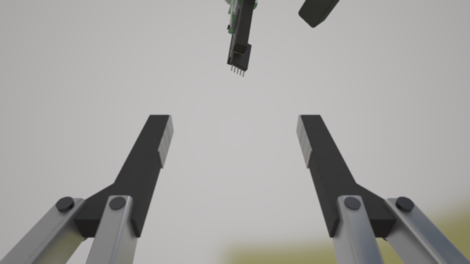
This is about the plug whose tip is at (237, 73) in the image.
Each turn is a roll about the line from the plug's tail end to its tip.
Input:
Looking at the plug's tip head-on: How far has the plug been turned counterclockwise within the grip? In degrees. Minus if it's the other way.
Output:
-14

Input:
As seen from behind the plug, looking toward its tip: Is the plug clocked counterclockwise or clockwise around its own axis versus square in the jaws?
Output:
counterclockwise

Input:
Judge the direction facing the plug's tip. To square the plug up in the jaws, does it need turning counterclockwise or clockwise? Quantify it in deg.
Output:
14° counterclockwise

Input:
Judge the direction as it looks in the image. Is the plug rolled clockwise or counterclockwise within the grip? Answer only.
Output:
clockwise
